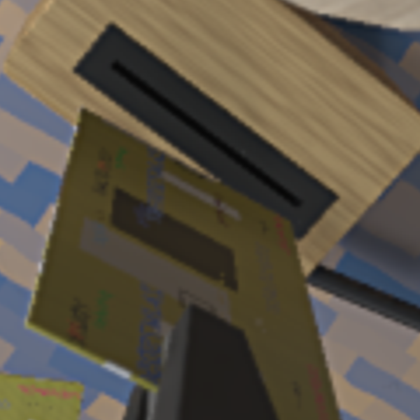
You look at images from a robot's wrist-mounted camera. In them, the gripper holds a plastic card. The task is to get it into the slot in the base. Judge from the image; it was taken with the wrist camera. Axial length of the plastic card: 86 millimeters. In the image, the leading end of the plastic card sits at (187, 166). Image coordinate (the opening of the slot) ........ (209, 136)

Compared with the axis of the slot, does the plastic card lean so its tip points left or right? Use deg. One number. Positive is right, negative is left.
1.9
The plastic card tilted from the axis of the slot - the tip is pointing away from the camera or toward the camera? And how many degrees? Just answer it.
2.0° toward
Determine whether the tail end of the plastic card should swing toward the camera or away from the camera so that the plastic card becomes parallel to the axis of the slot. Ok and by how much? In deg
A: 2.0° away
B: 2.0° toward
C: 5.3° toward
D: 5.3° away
B
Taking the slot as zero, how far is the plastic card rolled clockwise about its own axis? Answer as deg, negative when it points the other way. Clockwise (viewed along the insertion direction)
-7.8
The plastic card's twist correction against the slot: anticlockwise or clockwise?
The twist correction is clockwise.
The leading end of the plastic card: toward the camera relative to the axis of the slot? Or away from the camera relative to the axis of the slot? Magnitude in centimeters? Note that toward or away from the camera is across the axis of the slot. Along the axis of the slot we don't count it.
0.4 cm away
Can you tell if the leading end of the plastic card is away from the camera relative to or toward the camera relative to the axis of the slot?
Away
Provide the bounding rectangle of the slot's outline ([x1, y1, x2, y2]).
[109, 60, 303, 208]
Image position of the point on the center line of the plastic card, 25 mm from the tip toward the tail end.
(189, 216)
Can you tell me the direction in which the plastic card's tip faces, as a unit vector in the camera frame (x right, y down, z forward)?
[-0.02, -0.30, 0.95]
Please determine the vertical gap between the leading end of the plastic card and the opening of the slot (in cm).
0.7
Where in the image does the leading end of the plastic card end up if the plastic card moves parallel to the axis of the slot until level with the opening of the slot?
(186, 155)
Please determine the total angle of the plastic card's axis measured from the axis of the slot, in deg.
2.8
